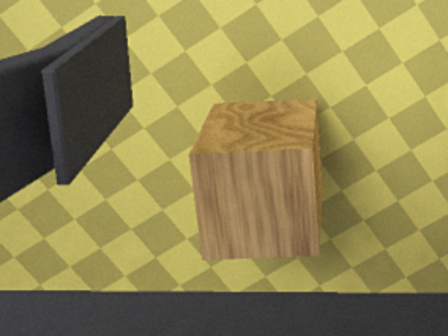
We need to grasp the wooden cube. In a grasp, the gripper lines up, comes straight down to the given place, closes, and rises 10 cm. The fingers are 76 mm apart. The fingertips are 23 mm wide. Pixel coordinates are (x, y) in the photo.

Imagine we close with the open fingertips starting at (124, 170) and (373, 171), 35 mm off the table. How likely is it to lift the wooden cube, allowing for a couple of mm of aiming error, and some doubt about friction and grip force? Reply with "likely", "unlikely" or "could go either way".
could go either way
